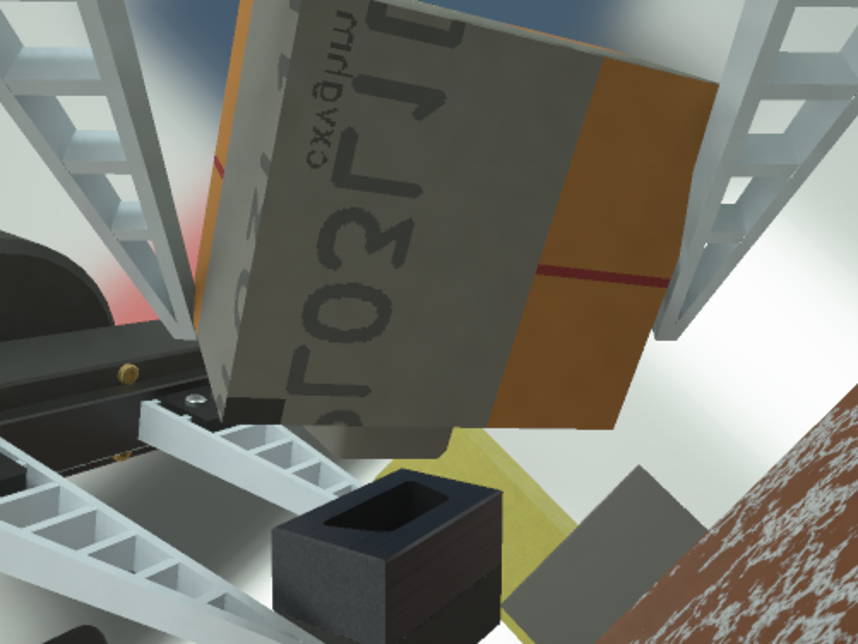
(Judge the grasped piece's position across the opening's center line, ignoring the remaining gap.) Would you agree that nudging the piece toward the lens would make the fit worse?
Yes

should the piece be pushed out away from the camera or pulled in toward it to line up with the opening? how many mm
pushed out away from the camera, 7.3 mm

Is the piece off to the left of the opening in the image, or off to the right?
It's off to the left.

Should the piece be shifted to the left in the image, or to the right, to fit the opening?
It should be shifted to the right.

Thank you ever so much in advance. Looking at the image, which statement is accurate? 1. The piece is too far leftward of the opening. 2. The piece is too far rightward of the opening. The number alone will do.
1

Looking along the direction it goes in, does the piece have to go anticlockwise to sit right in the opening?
Yes

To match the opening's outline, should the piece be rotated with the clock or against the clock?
against

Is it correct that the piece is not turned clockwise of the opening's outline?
No

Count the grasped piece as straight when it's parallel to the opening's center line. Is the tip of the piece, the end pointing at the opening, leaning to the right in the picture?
No

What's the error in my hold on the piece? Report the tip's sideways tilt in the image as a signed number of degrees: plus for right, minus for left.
-13°

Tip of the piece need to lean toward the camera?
Yes
